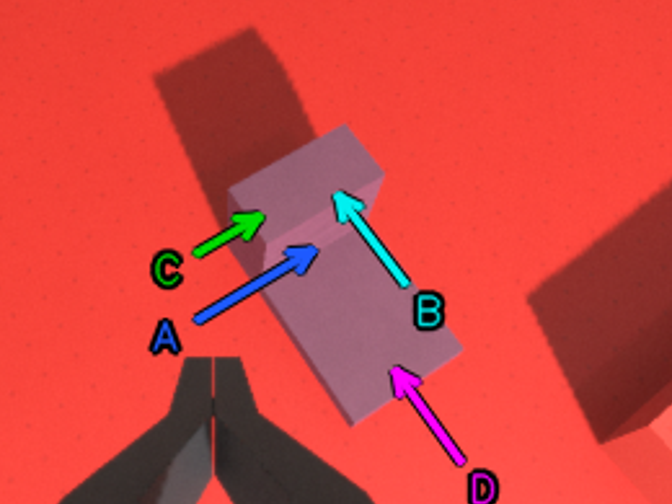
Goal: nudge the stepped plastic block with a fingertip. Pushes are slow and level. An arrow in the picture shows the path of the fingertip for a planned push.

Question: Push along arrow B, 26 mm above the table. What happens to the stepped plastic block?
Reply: It slides, and turns counterclockwise by about 20° (seen from above).
